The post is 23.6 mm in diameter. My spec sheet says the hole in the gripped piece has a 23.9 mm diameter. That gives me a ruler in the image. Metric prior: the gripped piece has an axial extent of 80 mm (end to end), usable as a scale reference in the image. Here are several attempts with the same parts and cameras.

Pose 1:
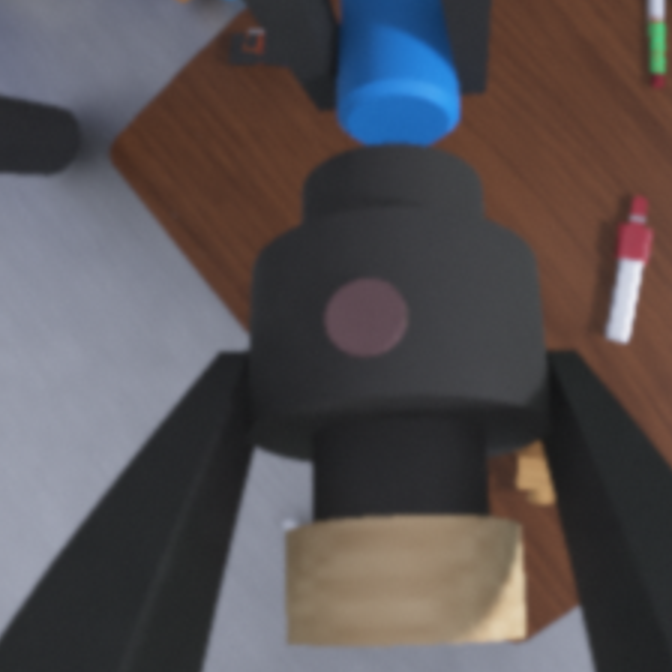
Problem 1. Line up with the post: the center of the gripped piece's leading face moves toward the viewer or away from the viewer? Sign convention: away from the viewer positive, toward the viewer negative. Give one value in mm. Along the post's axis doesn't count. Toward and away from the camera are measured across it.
-2.2
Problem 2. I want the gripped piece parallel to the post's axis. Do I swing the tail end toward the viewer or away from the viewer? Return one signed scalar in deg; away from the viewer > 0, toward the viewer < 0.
3
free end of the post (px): (398, 123)

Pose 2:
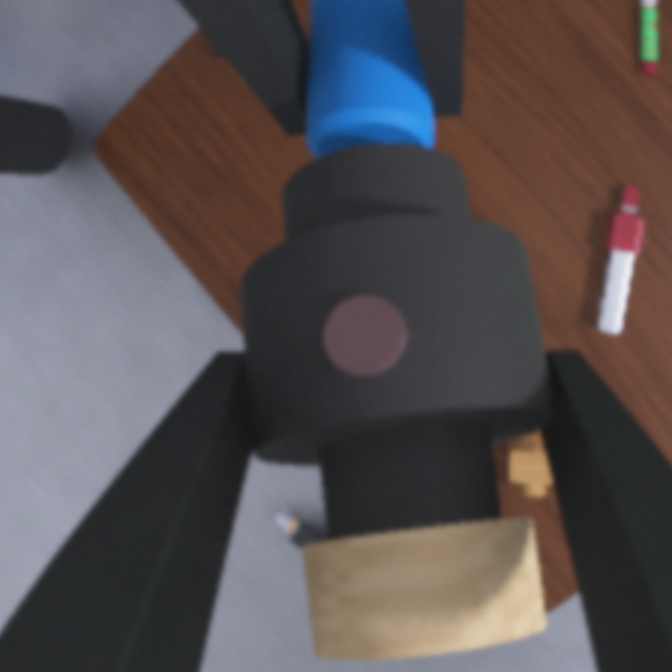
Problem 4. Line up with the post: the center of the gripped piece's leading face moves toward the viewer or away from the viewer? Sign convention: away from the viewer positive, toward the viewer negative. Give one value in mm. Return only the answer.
-2.1
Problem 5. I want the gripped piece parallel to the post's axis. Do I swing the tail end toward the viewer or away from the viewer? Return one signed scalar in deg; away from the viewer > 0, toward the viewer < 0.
0
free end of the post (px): (370, 150)

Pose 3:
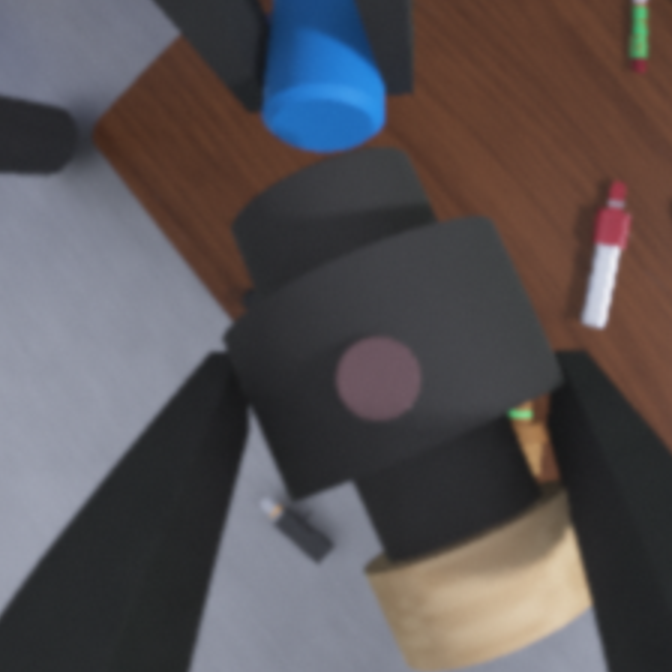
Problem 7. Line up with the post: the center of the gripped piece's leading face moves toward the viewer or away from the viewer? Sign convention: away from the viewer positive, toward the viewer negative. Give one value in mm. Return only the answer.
6.9
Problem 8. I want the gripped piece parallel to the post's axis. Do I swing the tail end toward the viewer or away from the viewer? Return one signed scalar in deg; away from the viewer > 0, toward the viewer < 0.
-7
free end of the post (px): (322, 126)

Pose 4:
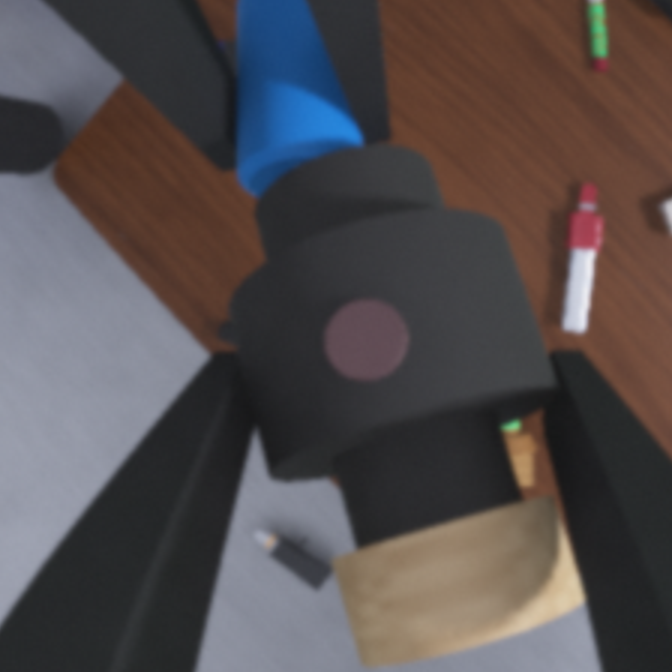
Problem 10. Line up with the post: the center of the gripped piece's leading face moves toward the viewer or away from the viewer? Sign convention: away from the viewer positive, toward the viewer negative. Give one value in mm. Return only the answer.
0.5
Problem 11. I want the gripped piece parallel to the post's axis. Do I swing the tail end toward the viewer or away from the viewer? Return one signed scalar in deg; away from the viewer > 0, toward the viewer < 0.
1
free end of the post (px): (301, 183)

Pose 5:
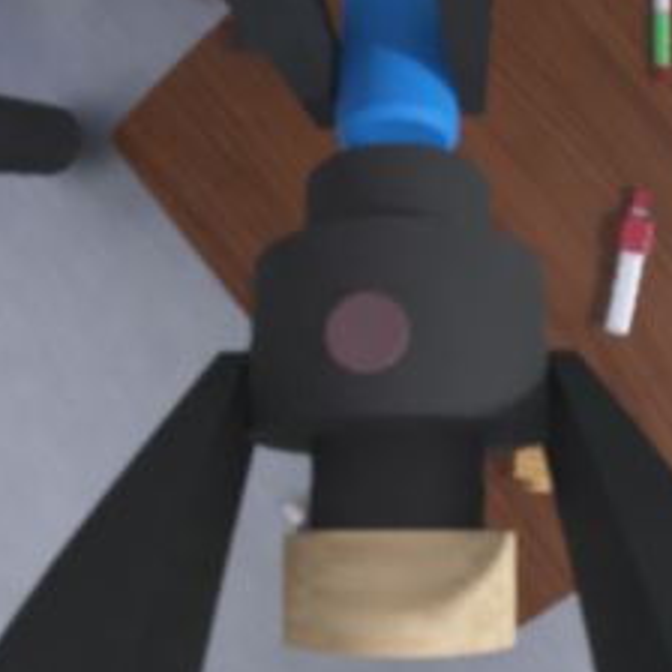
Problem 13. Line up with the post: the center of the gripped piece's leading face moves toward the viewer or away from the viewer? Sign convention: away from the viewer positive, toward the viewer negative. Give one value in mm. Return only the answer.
4.1
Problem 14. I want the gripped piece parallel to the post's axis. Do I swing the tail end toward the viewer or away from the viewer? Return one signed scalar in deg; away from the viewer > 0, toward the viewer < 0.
0
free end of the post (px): (397, 145)

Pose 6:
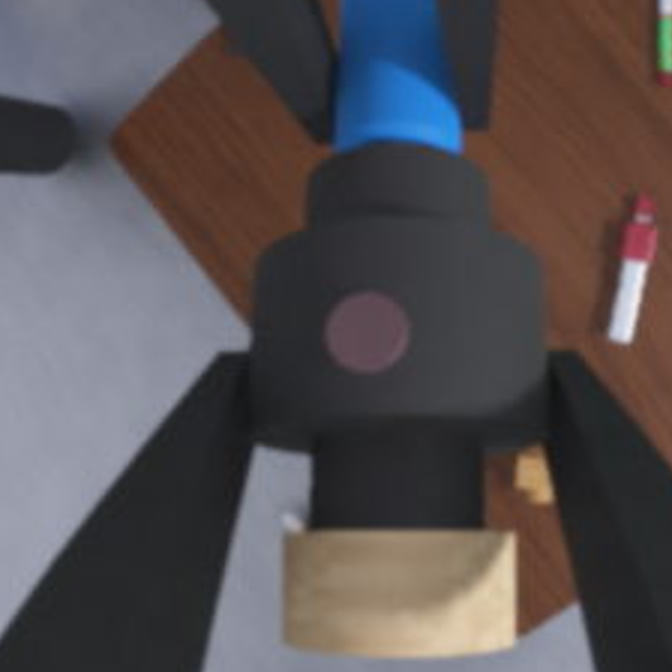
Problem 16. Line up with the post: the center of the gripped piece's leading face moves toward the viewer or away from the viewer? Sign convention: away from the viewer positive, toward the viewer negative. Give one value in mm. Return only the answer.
0.0
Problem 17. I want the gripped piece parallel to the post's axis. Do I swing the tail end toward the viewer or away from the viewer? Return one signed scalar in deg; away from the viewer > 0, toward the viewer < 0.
0
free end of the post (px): (397, 163)

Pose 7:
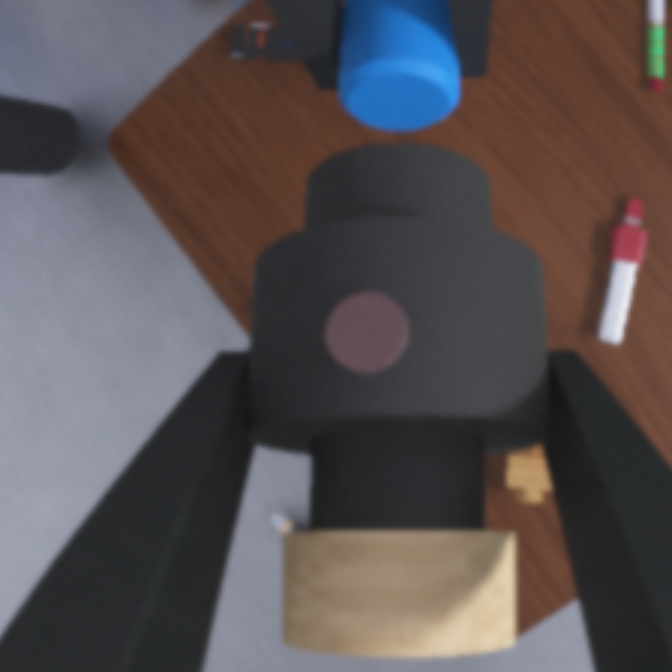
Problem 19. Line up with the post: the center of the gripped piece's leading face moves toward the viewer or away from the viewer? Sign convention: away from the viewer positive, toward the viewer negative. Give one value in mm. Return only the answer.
0.0
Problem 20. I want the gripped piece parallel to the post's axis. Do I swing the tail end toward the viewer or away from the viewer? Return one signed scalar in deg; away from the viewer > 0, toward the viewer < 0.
-2
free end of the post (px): (398, 103)

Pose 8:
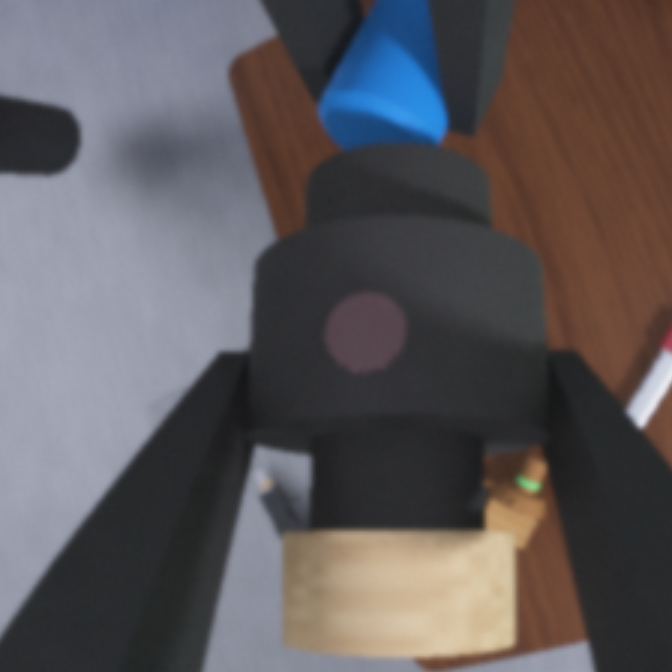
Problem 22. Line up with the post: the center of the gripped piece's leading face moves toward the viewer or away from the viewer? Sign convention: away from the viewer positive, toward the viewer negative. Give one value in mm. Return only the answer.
-0.1
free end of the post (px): (372, 138)
